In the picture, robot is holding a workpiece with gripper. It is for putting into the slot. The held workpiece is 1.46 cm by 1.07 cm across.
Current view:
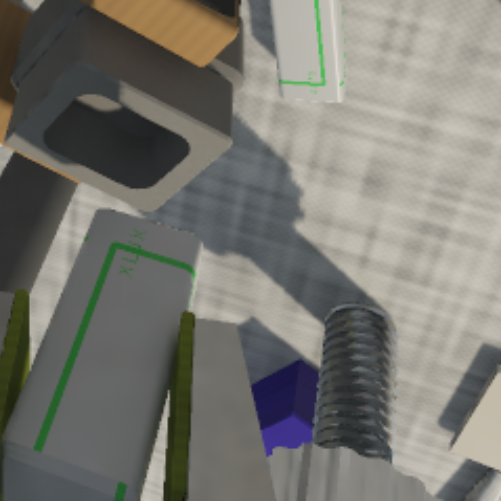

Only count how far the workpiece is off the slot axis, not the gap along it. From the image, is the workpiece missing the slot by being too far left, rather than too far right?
No

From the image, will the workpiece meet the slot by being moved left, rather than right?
Yes

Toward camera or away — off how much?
6.4 mm away from the camera.

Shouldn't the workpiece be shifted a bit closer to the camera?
Yes

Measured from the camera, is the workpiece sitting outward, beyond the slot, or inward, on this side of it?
Outward

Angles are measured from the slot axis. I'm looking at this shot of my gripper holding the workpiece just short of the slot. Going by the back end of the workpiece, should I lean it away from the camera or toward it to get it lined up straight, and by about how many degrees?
Away from the camera, 6°

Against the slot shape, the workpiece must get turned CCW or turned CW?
CW

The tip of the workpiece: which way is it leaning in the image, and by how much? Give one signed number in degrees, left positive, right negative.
-11°

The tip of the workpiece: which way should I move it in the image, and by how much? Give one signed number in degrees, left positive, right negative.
11°
